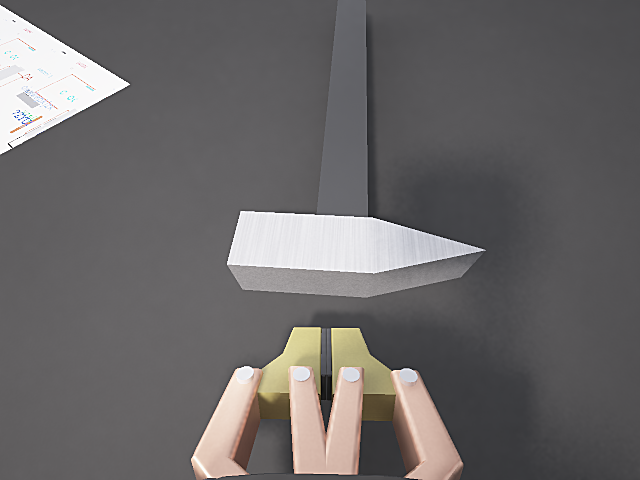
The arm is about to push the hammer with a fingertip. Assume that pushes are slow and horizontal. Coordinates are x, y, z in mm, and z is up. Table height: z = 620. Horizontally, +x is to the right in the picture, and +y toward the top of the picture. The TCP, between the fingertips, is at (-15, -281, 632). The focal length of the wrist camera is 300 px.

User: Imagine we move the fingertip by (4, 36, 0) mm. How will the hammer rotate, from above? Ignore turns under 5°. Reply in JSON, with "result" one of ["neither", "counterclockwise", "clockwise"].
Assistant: {"result": "neither"}

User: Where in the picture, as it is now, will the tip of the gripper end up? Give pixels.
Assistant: (334, 249)

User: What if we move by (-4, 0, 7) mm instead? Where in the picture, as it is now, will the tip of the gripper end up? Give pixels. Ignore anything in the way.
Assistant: (312, 334)

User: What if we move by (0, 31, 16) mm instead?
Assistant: (325, 237)

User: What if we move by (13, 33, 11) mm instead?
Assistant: (359, 241)

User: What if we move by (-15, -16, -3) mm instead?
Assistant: (282, 391)
